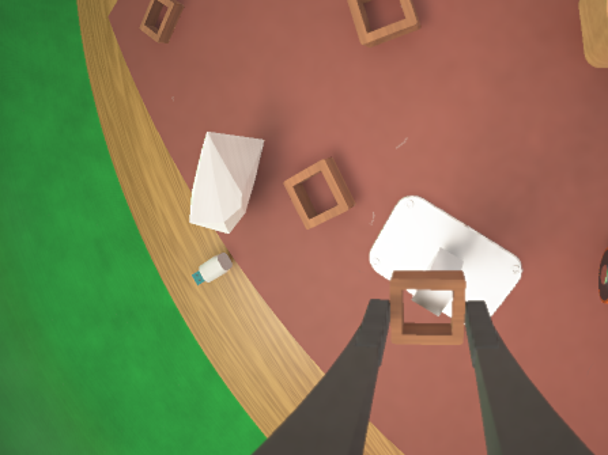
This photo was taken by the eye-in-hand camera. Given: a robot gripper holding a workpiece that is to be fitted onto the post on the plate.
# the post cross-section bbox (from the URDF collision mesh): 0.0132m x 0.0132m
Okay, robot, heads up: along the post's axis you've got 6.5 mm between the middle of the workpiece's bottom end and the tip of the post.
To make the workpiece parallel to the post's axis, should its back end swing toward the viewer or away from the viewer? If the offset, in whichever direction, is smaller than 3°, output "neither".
away

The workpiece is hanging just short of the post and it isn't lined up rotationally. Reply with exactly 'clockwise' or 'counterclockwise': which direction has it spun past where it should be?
counterclockwise

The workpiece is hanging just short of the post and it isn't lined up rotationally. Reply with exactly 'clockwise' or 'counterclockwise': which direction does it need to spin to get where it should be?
clockwise

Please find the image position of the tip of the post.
(432, 296)

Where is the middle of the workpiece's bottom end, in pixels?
(427, 302)

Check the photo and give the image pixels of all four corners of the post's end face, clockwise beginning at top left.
(427, 276), (455, 293), (438, 316), (411, 299)

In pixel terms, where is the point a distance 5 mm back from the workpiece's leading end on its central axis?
(427, 307)

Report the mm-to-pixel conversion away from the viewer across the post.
2.2

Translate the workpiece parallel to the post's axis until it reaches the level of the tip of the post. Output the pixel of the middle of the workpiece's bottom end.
(430, 294)
